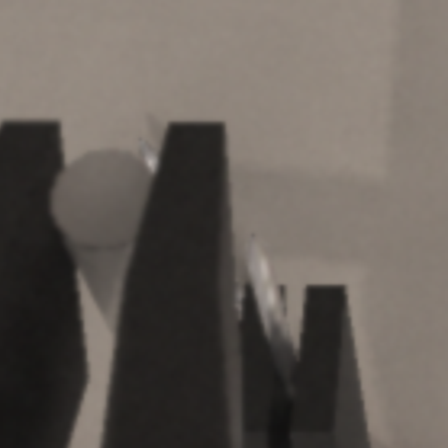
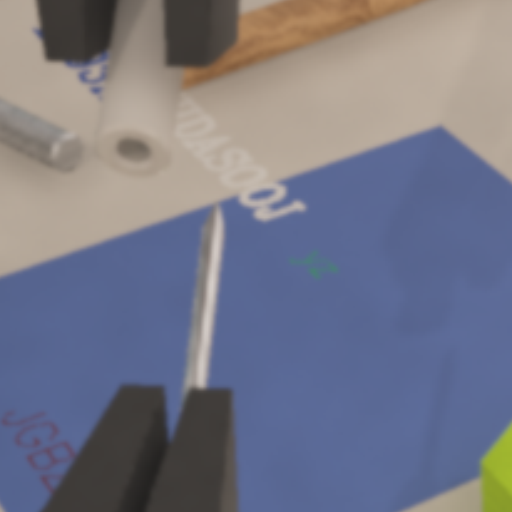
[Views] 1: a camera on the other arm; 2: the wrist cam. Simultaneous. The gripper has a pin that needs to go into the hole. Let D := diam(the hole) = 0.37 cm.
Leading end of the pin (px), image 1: [252, 235]
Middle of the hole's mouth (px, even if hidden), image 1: [153, 310]
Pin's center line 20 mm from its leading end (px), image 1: [273, 315]
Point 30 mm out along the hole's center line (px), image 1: [197, 414]
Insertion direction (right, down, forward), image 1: [0.02, -0.31, -0.95]
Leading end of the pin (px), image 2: [216, 202]
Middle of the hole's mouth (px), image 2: [132, 154]
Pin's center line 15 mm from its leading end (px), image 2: [203, 316]
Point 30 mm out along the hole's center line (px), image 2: [95, 396]
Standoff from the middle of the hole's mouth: 0.2 mm
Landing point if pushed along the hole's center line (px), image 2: [217, 201]
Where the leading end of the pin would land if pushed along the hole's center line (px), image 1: [252, 235]

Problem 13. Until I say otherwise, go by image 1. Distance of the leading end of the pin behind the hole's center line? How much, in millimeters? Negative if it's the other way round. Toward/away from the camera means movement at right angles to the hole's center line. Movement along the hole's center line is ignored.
3.8

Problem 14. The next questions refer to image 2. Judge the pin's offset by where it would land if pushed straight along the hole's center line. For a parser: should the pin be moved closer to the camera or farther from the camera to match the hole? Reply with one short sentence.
It should be moved closer to the camera.

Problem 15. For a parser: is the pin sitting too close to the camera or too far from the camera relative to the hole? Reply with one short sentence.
It is too far from the camera.
